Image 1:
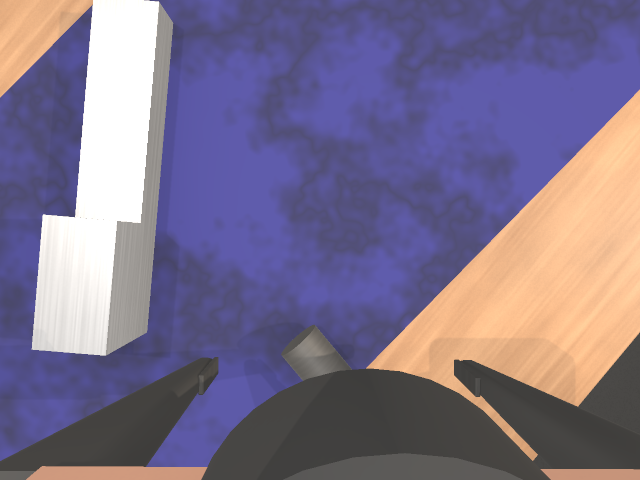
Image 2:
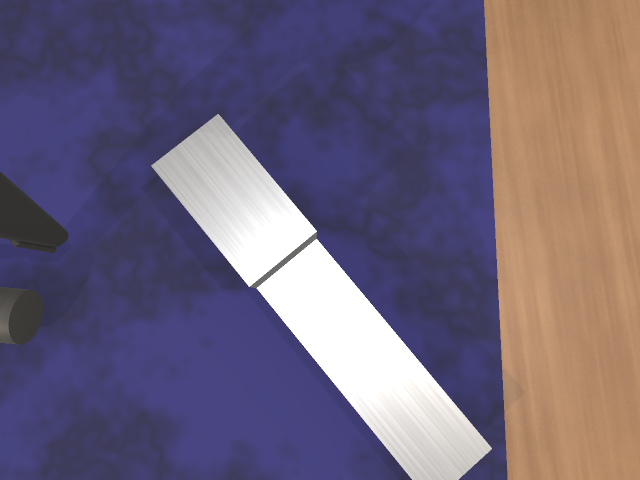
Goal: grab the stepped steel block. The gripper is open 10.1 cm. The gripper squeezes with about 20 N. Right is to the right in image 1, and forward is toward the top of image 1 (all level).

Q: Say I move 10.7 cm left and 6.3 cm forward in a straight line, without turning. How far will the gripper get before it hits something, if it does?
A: About 4.2 cm
